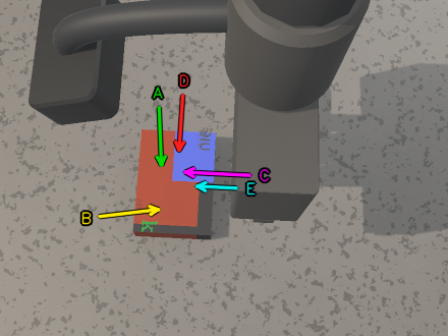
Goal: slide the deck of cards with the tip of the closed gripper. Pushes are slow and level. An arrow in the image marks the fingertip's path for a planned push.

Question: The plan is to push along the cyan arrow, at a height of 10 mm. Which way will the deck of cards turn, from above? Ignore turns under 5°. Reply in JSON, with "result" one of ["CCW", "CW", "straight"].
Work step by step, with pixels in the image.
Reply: The push goes from (236, 188) to (197, 186).
In the image, it goes mostly left.
The center of mass is at (176, 184).
The push's line passes through the center of mass.
Pushing left, through the center of mass, slides it with almost no turn.
Answer: {"result": "straight"}
